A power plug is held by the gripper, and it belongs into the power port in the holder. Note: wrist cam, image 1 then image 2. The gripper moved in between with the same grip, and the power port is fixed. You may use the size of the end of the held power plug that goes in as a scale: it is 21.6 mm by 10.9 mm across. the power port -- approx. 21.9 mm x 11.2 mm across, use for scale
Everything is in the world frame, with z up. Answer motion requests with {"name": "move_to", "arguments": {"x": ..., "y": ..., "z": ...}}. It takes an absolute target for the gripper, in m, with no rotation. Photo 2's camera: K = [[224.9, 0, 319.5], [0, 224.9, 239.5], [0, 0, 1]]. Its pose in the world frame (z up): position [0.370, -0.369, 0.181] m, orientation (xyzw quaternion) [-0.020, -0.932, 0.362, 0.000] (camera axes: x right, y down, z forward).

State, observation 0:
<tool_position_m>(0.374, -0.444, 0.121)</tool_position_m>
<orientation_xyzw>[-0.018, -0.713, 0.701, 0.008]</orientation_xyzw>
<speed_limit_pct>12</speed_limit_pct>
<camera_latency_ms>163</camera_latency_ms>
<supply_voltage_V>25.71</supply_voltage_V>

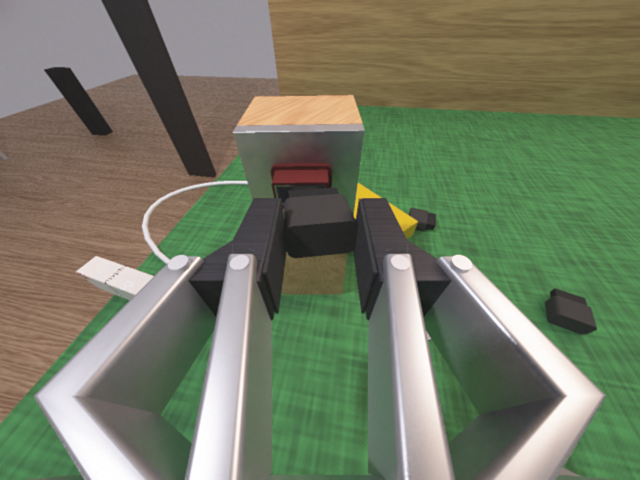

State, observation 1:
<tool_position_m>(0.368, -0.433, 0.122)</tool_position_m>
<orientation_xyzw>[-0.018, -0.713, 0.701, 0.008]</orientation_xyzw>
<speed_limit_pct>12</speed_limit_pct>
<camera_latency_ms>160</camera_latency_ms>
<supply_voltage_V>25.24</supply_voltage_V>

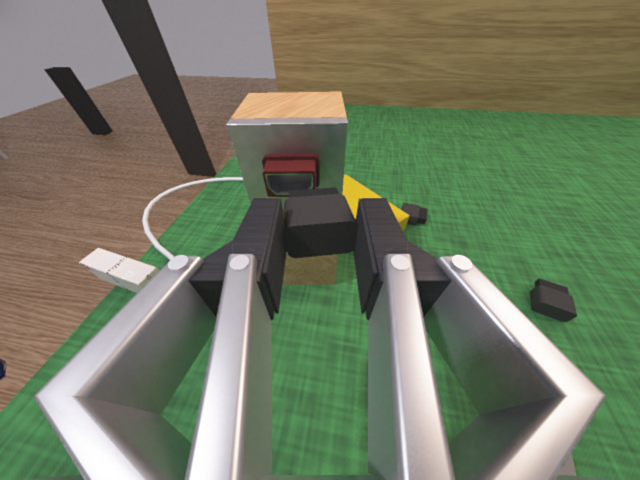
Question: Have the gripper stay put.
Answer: {"name": "move_to", "arguments": {"x": 0.368, "y": -0.433, "z": 0.122}}
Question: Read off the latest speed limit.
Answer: 12%
